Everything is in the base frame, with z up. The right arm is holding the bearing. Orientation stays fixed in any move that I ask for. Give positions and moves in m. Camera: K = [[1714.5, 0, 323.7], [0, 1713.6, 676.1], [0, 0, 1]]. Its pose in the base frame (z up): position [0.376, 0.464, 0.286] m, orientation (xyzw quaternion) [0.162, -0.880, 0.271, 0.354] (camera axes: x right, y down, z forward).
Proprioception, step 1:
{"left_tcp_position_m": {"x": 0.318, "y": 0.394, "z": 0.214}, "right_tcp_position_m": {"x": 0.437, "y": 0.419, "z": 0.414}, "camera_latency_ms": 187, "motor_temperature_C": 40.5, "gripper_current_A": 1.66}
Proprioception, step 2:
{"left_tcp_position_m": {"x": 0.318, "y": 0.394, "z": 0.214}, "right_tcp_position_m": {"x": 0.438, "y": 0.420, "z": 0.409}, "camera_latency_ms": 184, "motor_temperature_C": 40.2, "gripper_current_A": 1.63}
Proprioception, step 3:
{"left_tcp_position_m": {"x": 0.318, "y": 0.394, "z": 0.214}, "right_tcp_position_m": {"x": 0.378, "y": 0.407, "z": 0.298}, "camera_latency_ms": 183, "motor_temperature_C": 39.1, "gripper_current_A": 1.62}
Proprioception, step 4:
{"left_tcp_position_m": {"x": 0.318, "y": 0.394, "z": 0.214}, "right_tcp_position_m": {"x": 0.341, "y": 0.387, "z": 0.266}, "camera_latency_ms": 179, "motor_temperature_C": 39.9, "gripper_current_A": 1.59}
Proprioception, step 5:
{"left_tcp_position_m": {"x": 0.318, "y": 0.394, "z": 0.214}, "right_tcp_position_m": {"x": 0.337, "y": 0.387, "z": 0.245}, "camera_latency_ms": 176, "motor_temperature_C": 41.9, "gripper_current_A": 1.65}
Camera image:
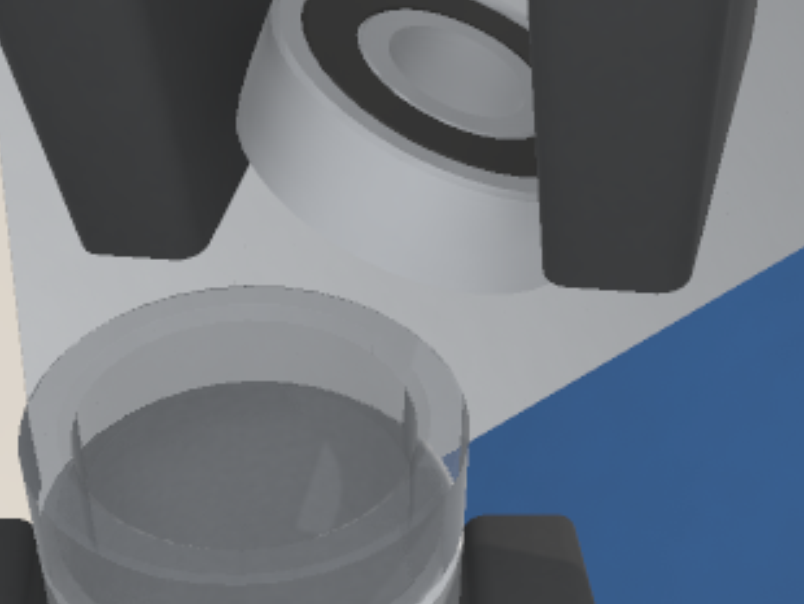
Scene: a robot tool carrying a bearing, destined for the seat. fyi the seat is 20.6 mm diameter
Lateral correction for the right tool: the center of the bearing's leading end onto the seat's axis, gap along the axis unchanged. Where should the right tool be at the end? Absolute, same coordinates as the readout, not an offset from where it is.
{"x": 0.344, "y": 0.390, "z": 0.238}

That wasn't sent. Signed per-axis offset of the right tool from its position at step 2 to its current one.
{"x": -0.101, "y": -0.033, "z": -0.164}
